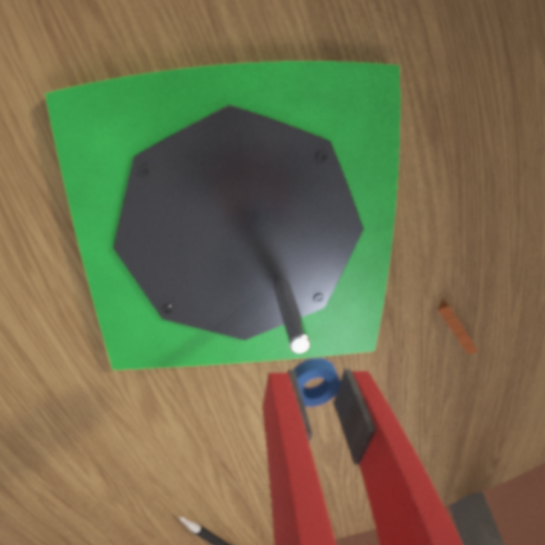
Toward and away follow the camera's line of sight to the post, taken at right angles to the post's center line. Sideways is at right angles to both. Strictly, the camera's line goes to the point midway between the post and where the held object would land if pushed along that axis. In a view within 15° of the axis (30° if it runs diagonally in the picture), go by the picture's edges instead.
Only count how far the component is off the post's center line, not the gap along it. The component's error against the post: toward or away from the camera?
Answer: Toward
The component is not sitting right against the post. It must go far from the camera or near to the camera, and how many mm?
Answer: Far from the camera, by 5.6 mm.
